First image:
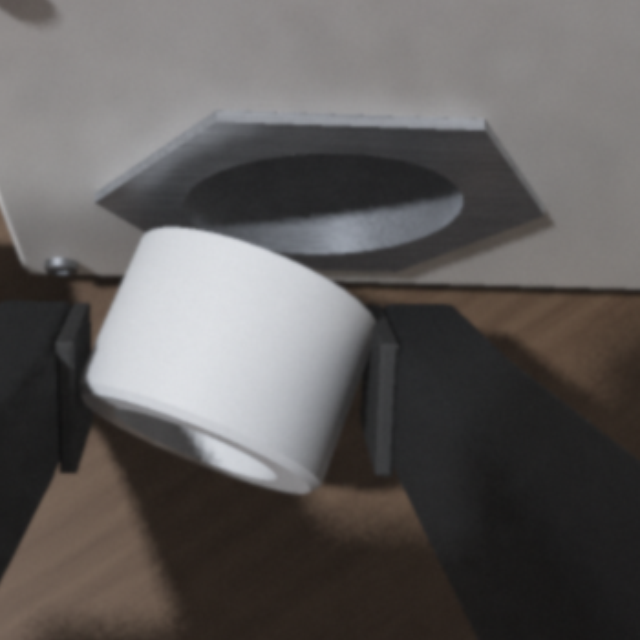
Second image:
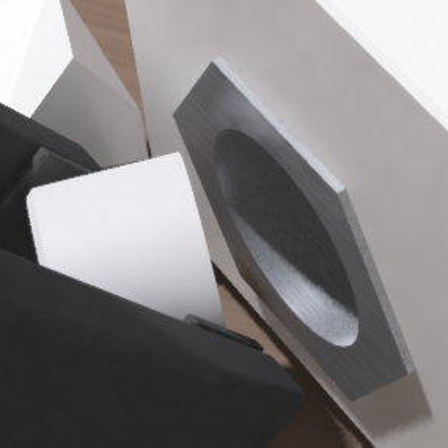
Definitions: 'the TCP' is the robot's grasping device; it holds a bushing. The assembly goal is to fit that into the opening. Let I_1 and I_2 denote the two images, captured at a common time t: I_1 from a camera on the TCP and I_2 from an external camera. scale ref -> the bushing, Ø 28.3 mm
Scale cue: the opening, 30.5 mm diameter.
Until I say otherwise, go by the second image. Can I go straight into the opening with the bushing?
No. Swing the bushing's tail end 17 degrees toward the bottom of the picture and 13 degrees to the near side, pivoting on its leading end. Move the bushing 0.24 cm toward the bottom of the picture and 0.84 cm to the near side. Then guide it straight in.

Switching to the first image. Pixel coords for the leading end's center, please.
[257, 289]

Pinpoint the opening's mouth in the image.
[321, 209]

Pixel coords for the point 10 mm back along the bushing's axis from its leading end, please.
[224, 370]

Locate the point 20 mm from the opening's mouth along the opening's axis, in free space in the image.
[324, 388]

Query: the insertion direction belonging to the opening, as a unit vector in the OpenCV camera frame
[0.01, -0.95, 0.30]

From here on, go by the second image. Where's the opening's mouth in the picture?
[284, 238]

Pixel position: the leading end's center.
[205, 263]

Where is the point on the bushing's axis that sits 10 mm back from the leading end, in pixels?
[125, 284]

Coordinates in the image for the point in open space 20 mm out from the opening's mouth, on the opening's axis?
[143, 324]

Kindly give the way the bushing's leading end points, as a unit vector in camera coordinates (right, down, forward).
[0.94, -0.23, 0.24]

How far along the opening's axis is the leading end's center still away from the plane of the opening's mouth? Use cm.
0.76 cm

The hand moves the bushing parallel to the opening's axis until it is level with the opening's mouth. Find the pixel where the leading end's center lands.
[256, 232]

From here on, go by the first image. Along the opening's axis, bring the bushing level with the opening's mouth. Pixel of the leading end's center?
[258, 225]

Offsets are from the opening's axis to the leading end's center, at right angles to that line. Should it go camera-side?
Yes.
